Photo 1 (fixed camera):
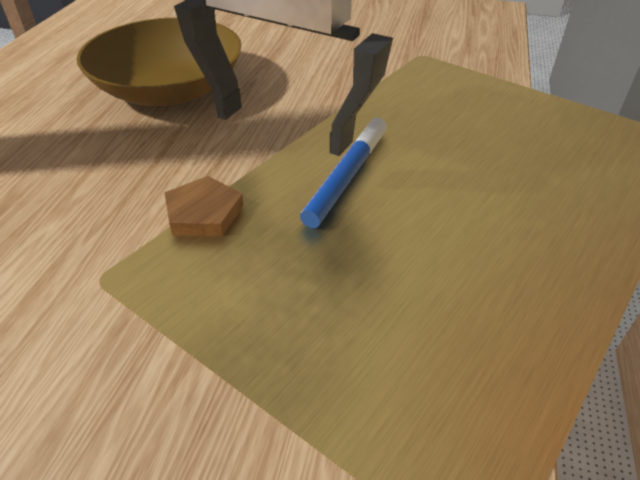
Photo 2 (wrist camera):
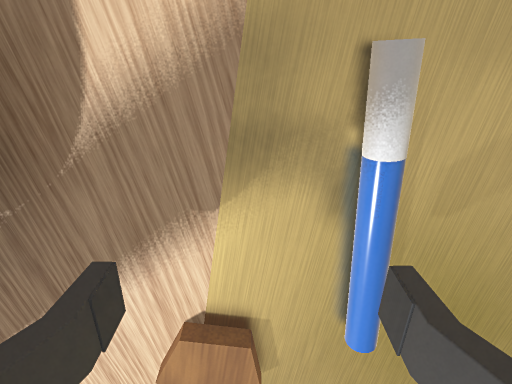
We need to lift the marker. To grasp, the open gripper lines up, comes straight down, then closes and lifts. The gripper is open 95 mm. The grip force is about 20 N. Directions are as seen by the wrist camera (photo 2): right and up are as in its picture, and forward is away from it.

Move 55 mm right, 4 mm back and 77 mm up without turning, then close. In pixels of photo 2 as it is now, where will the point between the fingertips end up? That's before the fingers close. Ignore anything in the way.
[408, 72]

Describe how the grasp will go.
It's held firmly, and lifts cleanly.
